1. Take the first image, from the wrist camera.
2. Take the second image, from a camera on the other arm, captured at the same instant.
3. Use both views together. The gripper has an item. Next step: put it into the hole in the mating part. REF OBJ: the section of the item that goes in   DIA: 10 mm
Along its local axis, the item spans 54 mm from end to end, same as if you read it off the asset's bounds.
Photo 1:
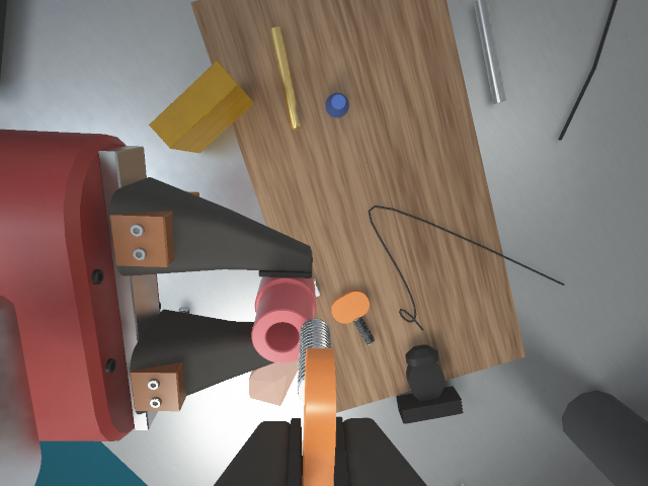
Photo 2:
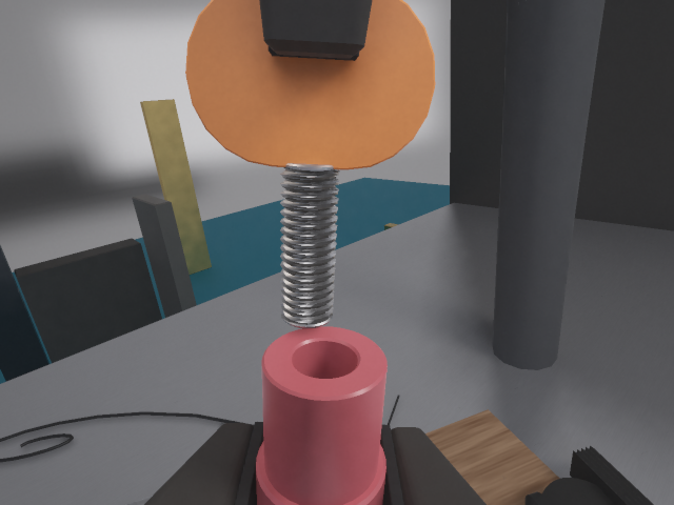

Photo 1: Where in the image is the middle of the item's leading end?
(315, 331)
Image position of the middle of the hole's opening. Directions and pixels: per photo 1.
(282, 337)
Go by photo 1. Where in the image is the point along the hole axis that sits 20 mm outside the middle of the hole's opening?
(279, 376)
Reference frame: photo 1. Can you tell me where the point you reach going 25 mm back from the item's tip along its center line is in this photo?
(316, 382)
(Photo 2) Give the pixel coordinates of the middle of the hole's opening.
(324, 356)
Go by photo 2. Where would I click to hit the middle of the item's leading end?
(307, 316)
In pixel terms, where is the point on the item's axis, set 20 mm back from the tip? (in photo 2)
(309, 212)
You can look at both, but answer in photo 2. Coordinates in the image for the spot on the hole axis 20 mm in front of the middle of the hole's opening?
(328, 241)
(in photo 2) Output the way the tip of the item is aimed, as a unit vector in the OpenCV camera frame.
[-0.05, 0.94, 0.34]
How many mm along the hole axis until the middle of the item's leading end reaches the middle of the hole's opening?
1.7 mm
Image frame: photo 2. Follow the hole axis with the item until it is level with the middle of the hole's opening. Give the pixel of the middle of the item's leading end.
(307, 324)
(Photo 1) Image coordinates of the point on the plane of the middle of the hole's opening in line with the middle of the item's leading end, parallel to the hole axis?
(314, 328)
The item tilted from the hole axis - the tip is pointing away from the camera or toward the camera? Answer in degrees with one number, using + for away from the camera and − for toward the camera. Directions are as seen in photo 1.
-0.4
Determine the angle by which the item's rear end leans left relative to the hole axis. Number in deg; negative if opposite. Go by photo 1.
1.0
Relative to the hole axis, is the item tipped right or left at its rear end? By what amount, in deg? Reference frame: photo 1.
Left, 1.0°
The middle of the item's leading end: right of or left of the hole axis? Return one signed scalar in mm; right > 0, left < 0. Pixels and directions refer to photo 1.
10.5
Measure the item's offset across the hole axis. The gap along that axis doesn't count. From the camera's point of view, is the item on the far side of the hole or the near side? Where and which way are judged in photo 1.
The near side
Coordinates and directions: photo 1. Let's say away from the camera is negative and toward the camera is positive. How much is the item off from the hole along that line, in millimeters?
+3.5 mm
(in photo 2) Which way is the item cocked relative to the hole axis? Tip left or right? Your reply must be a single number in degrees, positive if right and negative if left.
-0.3
